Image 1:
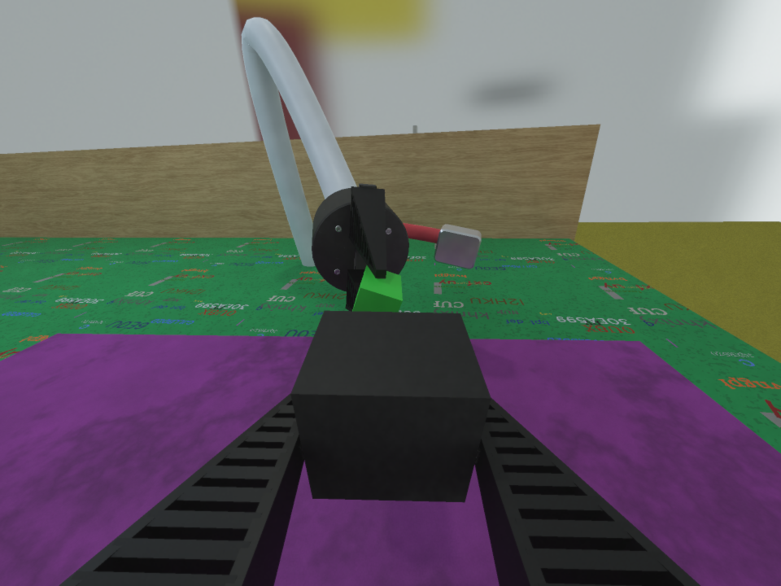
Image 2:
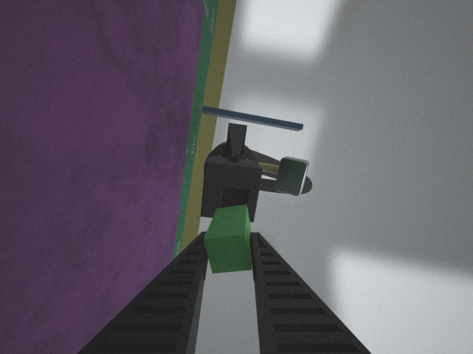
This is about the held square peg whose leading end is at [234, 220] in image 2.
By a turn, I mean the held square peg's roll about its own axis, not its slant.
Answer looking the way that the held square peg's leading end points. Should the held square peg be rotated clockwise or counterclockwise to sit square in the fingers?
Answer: clockwise
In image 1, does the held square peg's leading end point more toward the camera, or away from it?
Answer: toward
